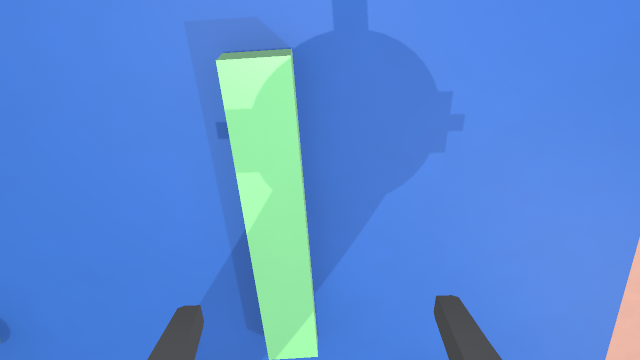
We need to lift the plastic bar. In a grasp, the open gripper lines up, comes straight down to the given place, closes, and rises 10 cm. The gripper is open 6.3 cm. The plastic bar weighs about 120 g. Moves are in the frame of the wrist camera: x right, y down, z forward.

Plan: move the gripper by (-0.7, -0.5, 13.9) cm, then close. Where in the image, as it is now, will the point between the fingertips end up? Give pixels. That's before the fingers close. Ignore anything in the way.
(308, 227)

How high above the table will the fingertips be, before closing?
0.9 cm

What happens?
A finger hits the plastic bar on the way in.

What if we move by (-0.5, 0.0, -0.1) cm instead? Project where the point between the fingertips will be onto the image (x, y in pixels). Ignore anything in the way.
(300, 309)

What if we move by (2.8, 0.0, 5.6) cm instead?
(387, 264)

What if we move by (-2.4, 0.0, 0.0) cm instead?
(231, 308)

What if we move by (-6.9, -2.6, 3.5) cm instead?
(125, 205)

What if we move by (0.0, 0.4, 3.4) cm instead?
(319, 288)
